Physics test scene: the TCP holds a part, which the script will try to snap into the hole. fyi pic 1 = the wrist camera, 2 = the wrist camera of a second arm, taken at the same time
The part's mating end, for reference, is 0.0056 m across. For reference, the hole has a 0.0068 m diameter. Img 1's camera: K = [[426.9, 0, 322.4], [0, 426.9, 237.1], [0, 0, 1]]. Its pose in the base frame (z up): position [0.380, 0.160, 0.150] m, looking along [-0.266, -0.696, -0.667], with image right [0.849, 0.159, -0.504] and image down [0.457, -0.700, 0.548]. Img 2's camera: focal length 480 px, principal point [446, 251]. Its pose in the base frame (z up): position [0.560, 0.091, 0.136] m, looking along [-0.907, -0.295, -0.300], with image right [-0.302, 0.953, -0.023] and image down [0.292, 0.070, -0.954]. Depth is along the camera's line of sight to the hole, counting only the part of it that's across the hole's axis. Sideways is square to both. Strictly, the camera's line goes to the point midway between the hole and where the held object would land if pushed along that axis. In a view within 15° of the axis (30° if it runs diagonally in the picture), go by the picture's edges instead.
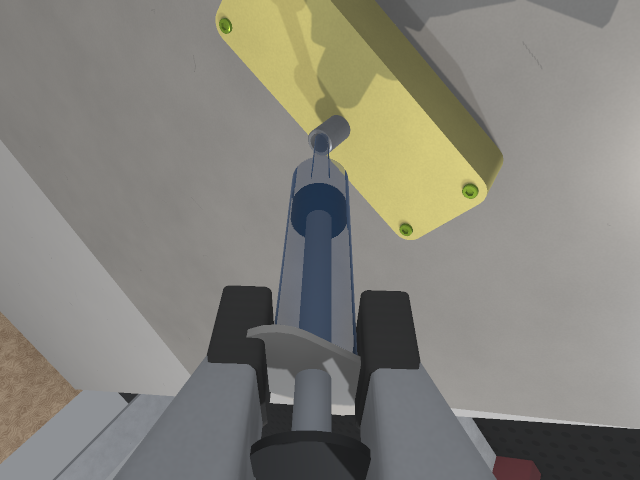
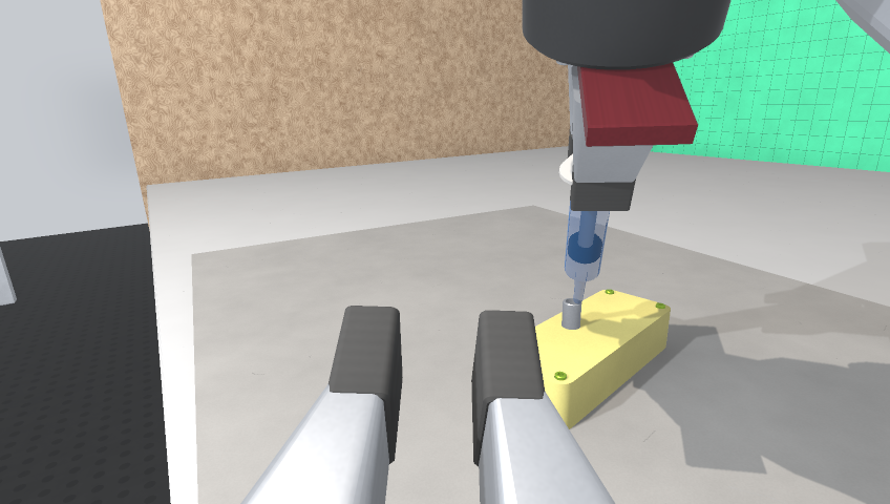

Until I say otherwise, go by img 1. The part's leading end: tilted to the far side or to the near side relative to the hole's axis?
far side
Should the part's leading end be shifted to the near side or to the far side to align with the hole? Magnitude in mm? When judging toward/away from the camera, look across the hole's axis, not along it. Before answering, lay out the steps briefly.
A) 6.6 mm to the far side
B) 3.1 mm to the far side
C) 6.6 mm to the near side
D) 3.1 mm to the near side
Img 1: leading end at [321, 139], hole at [319, 143]
Img 2: leading end at [578, 300], hole at [572, 301]
Let g be the gap along the axis, d the offset away from img 1's camera, and s the offset downward in img 1
s ≈ -0.5 mm
In img 1 it looks -1.5 mm out along the axis: 0.64 g + 0.77 d = -1.5
In img 2 it looks 0.7 mm out along the axis: 0.92 g + 0.24 d - 0.31 s = 0.7
Solving: g = 1.4 mm, d = -3.1 mm
So: B
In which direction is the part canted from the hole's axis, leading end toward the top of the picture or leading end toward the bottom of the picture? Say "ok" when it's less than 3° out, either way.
up
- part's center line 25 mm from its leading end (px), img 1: [320, 182]
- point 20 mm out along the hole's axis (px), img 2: [574, 264]
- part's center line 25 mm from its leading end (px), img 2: [582, 267]
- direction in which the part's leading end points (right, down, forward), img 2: [0.12, 0.68, 0.72]
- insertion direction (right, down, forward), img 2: [0.02, 0.95, 0.30]
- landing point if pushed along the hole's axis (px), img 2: [577, 302]
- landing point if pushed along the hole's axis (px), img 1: [323, 137]
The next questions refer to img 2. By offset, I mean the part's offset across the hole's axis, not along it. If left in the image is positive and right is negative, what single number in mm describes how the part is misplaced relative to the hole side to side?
-2.8 mm
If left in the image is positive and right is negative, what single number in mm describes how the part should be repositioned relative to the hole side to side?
+2.8 mm
